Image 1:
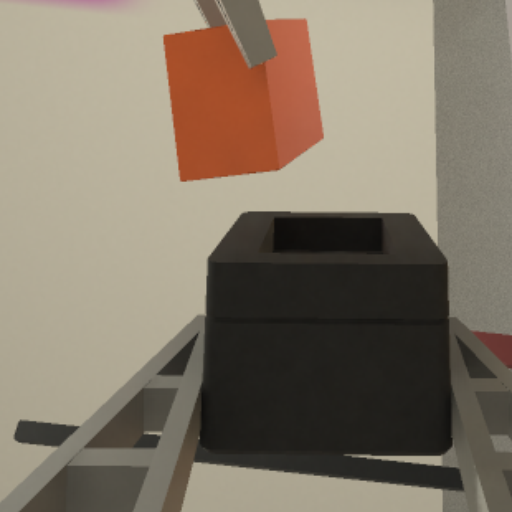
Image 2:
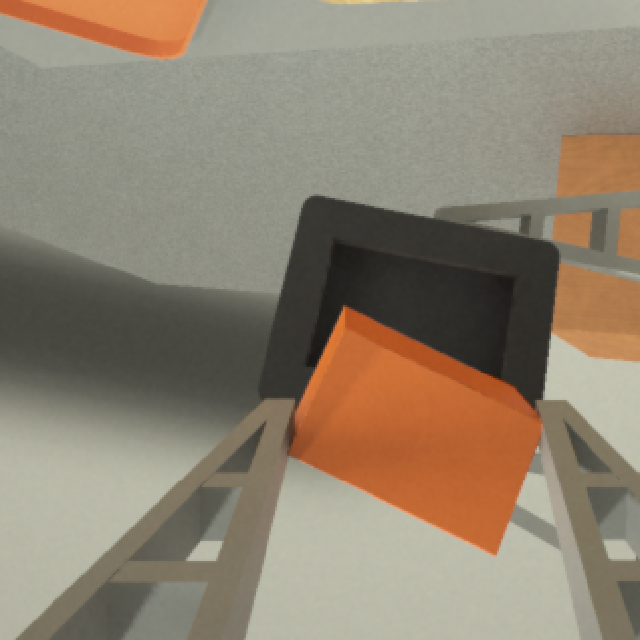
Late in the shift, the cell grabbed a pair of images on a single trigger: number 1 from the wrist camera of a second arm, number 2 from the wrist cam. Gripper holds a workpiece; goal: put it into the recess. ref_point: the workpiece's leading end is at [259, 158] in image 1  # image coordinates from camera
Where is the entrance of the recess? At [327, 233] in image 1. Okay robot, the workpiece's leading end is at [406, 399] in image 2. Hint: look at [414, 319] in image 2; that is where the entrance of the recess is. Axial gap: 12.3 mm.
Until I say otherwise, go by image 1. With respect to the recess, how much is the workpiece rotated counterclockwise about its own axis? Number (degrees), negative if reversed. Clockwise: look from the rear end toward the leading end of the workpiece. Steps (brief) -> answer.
Across its leading end, its midline runs from [215, 163] to [304, 152]
Matched to the recess, that would run from [212, 165] to [306, 150]
So it's rolled about 13° clockwise
Final answer: -13

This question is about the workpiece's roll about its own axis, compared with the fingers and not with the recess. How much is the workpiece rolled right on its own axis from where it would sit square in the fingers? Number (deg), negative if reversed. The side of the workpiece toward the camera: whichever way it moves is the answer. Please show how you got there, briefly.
Across its leading end, its midline runs from [215, 163] to [304, 152]
Square in the fingers, that would run from [211, 167] to [305, 149]
So it's rolled about 24° left
Final answer: -24

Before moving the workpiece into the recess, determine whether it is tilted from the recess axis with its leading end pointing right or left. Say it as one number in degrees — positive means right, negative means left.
9

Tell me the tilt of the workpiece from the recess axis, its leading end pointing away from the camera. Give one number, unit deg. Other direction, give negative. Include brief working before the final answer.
If it were straight, the workpiece would be seen about 86° from end-on
It's seen about 82° from end-on
Its rear end leans 86 - 82 = 4° toward the camera, so its leading end points away from the camera
Final answer: 4
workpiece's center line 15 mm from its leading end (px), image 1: [247, 71]
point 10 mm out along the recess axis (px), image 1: [328, 172]
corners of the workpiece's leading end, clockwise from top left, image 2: [344, 305], [513, 387], [471, 497], [296, 412]
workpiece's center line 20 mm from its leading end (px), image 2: [416, 432]
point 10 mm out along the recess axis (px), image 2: [416, 316]
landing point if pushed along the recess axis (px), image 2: [404, 397]
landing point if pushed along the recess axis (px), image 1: [257, 233]

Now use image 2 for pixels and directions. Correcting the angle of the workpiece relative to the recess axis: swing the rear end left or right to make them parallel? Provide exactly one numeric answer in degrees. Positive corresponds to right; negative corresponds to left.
-3
